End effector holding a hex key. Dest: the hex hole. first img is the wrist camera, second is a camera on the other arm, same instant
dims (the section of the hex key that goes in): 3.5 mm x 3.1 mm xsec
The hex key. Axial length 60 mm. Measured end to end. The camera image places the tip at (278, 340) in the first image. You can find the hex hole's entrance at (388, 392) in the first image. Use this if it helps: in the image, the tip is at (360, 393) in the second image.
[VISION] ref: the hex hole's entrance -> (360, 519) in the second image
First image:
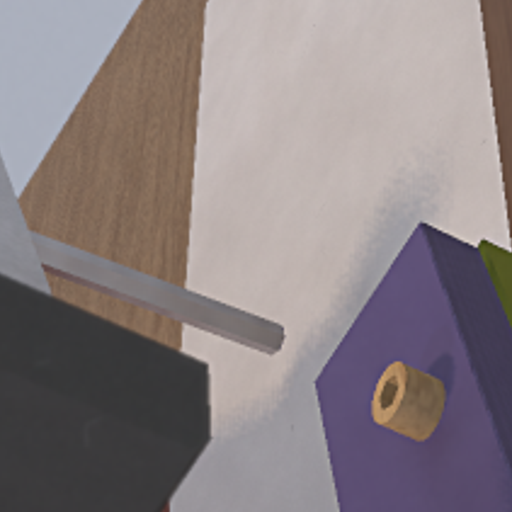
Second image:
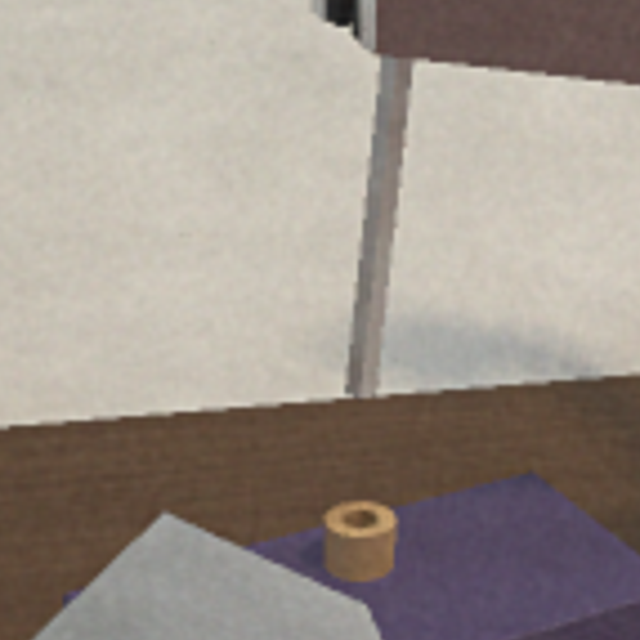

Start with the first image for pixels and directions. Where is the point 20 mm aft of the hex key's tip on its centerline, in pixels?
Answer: (120, 282)
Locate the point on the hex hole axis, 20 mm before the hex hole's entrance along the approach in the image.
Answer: (237, 325)
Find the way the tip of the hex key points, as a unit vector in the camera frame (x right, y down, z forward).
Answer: [0.89, 0.40, 0.23]
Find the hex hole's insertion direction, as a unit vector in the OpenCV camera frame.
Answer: [0.88, 0.44, 0.19]
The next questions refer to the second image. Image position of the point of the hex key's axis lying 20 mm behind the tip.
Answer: (380, 208)
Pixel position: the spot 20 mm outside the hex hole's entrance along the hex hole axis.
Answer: (367, 343)
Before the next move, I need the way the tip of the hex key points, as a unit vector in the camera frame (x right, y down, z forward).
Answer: [-0.14, 0.91, 0.38]
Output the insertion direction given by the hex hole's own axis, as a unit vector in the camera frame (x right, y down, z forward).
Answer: [-0.08, 0.92, 0.39]
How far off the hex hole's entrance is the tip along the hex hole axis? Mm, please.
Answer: 14.6 mm
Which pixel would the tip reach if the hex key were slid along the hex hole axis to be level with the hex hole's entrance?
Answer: (355, 520)
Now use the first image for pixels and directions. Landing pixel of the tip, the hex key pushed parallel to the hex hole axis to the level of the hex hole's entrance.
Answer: (388, 389)
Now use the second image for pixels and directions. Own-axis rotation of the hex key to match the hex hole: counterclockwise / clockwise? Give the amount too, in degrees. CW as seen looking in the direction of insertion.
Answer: Unclear from this view: somewhere between 12° clockwise and 19° counterclockwise. A closer look or another angle would help.
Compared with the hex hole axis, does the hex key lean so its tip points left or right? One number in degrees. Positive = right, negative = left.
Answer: -4
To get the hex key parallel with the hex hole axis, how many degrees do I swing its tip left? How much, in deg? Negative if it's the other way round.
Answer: -4
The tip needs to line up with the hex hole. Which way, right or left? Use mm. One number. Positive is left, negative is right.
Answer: -0.5
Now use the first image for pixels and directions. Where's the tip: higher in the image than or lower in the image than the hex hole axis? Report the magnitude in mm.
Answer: 0.3 mm higher
